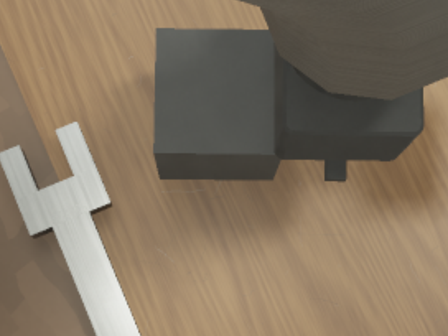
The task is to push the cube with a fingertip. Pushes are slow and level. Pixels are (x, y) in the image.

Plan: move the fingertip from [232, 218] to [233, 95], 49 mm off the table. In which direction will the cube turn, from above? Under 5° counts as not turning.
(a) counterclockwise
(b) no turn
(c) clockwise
a
